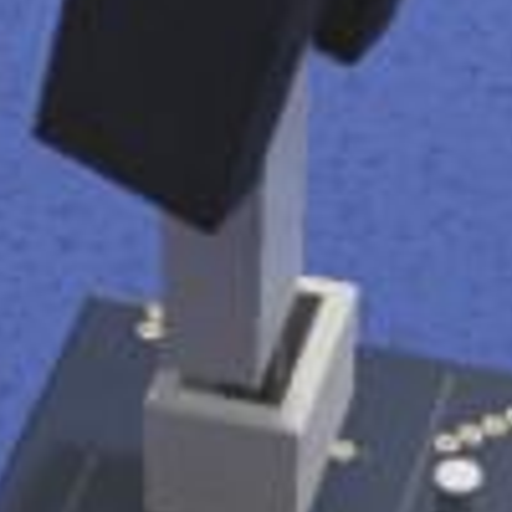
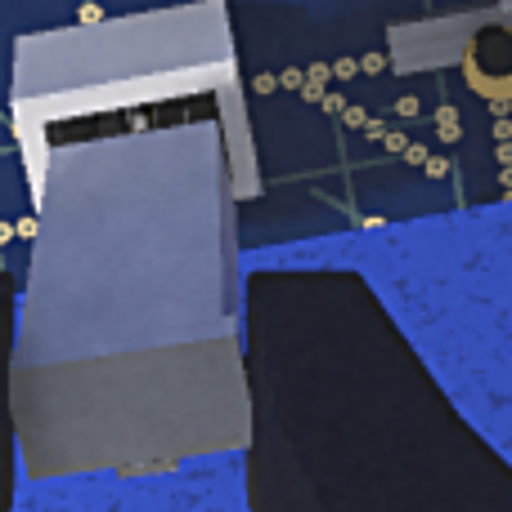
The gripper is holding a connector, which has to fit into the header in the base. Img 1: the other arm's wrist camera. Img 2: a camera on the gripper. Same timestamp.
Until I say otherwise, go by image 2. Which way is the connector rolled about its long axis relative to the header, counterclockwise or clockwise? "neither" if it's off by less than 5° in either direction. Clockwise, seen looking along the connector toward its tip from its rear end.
neither

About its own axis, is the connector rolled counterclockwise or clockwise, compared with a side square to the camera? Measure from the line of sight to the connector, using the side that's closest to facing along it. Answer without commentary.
Counterclockwise

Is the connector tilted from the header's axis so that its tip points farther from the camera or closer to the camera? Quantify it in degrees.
Closer, 1°

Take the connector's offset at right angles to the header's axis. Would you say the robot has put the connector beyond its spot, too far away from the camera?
Yes

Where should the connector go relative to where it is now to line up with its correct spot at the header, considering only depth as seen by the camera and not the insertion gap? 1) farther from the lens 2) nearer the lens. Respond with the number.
2

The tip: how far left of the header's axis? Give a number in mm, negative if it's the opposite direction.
0

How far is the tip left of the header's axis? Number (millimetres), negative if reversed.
0

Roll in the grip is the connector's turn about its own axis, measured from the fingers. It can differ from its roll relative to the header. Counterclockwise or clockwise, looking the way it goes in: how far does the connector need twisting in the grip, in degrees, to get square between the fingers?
clockwise, 12 degrees
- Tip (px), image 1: (230,330)
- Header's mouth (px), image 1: (252,340)
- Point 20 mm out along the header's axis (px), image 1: (256,133)
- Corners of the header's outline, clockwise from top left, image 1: (226,275), (326,294), (280,409), (176,388)
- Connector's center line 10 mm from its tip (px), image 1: (234,225)
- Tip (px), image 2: (142,175)
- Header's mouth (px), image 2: (138,151)
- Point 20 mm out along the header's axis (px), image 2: (148,304)
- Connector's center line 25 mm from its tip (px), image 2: (131,385)
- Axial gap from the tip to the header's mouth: 1 mm
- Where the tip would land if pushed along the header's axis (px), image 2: (142,171)
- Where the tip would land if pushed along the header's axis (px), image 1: (230,336)

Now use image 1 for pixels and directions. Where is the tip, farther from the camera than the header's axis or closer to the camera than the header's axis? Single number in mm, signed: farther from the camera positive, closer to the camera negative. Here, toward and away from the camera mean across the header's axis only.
0
